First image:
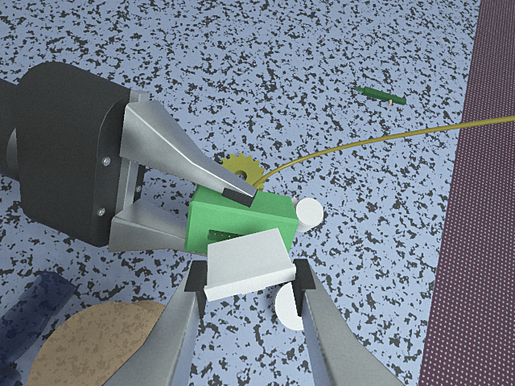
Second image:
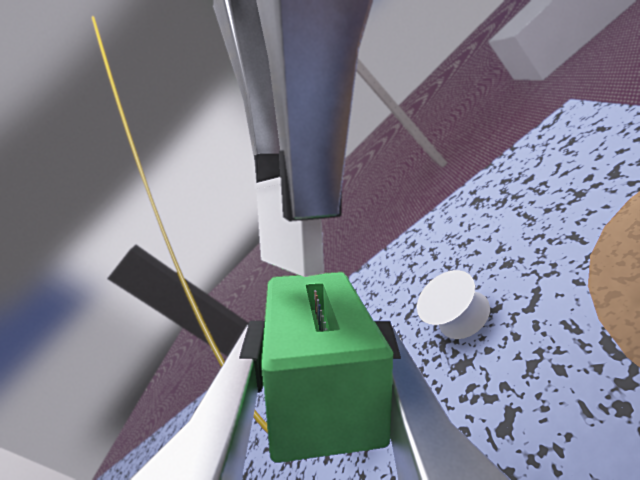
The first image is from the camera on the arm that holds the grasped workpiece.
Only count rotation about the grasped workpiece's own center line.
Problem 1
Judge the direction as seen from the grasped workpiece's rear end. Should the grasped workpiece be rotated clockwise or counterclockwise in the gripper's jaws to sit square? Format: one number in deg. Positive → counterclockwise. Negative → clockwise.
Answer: -10.3
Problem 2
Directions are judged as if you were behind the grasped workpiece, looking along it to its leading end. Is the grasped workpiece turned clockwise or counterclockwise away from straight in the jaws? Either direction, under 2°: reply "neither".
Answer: Counterclockwise
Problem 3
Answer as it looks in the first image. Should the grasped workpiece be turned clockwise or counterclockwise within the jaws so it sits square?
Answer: Clockwise
